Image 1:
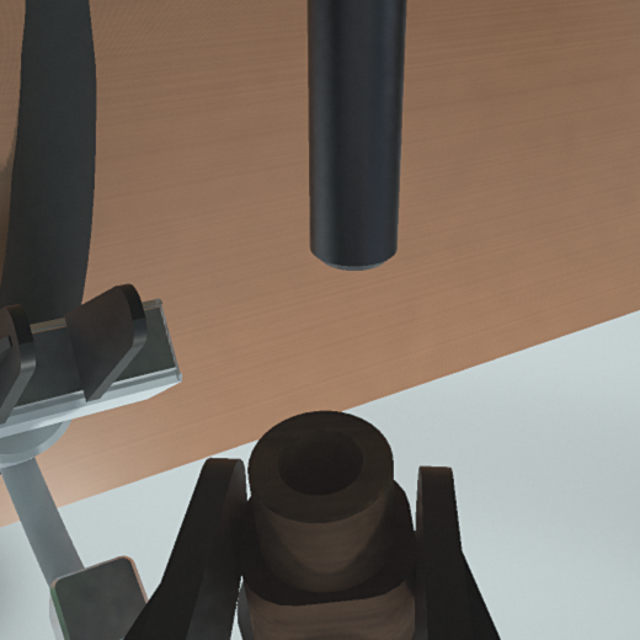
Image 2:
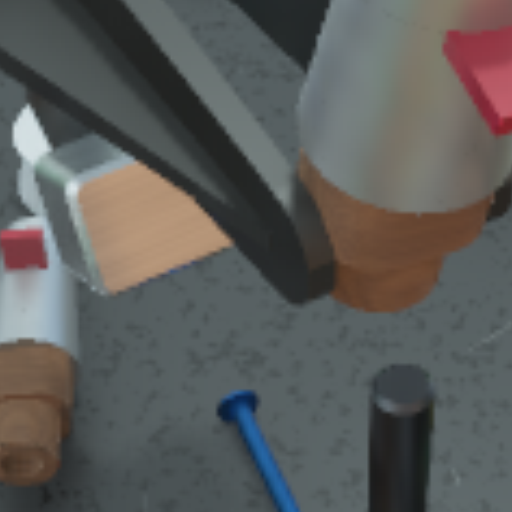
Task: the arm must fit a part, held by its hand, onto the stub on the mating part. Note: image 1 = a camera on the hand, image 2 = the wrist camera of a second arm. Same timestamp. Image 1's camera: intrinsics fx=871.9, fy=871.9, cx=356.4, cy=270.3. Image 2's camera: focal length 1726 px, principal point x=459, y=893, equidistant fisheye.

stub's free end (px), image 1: x=353, y=255
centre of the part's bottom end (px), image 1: x=320, y=461
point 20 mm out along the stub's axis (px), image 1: x=351, y=413
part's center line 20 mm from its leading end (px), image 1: x=330, y=567
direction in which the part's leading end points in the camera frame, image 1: [-0.04, -0.81, -0.59]
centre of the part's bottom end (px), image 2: x=374, y=260
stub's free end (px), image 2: x=403, y=384
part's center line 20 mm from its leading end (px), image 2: x=399, y=162
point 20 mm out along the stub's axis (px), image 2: x=407, y=288
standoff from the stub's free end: 25 mm
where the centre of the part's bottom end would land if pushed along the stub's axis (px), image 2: x=371, y=381
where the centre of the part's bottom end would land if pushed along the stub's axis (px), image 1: x=319, y=266
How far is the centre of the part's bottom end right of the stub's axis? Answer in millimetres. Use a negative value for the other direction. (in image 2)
-4
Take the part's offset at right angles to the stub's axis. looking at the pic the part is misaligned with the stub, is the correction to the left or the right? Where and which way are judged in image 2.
to the right
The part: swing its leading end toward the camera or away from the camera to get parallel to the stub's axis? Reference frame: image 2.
toward
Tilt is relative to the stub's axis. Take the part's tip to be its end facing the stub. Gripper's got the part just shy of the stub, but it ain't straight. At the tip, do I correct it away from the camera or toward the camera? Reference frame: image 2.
Toward
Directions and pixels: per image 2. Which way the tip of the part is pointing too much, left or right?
It points too much to the left.
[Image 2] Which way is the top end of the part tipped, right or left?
It's tipped right.
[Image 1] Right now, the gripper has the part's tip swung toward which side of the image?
Left
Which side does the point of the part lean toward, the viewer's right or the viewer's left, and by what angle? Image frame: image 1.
The viewer's left, 3.2°
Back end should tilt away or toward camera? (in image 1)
toward
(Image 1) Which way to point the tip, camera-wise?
Away from the camera.
